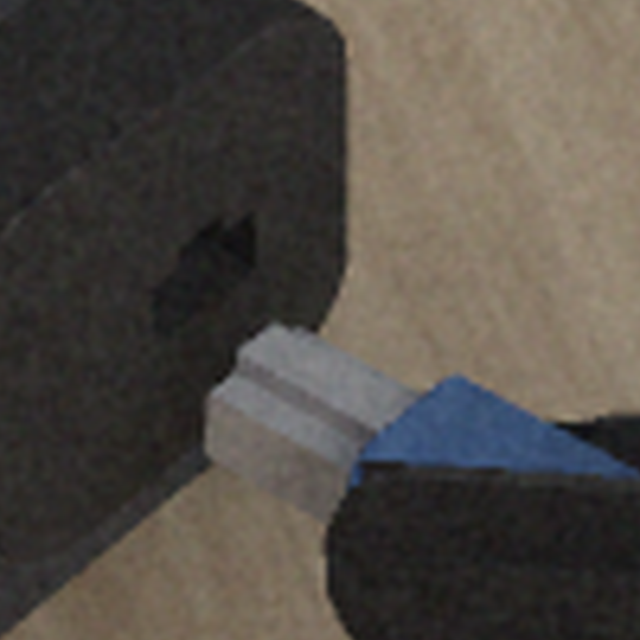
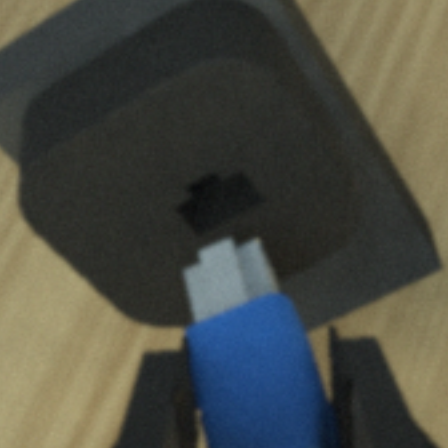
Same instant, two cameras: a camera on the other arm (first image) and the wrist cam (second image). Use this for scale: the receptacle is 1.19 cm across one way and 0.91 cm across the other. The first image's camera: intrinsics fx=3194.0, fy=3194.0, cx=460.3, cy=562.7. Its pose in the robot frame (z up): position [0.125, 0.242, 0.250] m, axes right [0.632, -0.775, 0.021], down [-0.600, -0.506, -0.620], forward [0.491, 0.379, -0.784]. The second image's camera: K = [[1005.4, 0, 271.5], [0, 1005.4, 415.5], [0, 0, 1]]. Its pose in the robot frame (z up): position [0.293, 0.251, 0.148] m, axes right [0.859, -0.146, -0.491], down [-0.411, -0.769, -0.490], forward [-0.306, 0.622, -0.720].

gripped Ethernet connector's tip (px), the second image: (228, 269)
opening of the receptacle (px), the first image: (204, 278)

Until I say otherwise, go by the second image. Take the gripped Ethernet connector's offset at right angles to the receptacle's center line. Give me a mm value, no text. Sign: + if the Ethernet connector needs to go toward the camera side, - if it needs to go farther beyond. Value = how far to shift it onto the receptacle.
6.3

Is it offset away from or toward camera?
Away

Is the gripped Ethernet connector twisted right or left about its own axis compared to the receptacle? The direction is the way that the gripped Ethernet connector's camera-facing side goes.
right

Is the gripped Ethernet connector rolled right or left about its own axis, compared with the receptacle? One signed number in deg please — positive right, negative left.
10
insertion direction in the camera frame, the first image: [-0.75, -0.52, 0.39]

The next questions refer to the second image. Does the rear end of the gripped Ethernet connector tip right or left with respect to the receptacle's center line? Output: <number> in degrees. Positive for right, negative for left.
5

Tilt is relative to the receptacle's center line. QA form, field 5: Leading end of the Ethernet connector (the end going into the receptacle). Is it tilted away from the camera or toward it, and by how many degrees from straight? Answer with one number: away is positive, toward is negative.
2°

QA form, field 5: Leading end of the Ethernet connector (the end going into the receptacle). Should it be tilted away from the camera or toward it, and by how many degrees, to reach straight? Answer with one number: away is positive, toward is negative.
-2°
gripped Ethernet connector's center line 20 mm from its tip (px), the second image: (254, 364)
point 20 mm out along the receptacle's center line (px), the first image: (387, 402)
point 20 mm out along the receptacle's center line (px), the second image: (233, 300)
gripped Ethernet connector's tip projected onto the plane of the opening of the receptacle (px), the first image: (184, 343)
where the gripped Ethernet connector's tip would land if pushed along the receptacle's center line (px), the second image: (223, 236)
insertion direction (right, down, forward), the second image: [-0.12, -0.78, 0.61]
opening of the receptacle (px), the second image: (220, 204)
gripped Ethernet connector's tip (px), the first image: (247, 388)
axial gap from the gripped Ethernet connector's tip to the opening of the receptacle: 0.0073 m
